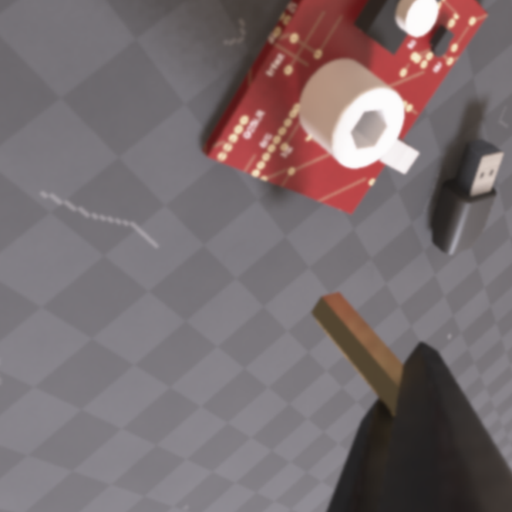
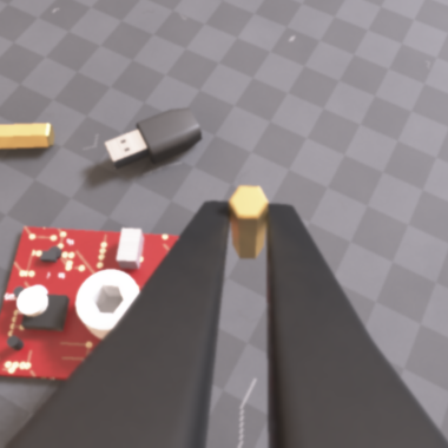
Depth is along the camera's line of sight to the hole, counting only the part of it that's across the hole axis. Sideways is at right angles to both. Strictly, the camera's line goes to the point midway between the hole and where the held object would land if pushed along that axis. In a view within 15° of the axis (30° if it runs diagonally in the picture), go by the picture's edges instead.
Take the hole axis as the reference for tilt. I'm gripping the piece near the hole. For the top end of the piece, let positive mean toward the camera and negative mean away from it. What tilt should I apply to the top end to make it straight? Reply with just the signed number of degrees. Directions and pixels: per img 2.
-6
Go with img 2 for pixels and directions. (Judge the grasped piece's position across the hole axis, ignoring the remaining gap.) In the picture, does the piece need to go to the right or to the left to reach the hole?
It needs to go to the left.
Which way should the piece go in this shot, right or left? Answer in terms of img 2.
It should go left.
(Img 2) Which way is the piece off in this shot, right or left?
It's off to the right.
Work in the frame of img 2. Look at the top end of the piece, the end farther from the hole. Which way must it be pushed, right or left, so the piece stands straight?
Right
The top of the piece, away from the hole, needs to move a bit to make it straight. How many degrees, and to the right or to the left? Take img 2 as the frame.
3° to the right
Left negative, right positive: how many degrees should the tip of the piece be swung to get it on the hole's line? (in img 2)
-3°
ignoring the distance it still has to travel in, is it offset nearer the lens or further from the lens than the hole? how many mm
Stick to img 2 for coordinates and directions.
further from the lens, 3 mm
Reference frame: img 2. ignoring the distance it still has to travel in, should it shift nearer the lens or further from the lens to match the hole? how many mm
nearer the lens, 3 mm
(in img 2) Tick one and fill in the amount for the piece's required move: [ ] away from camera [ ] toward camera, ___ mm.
Toward camera, 3 mm
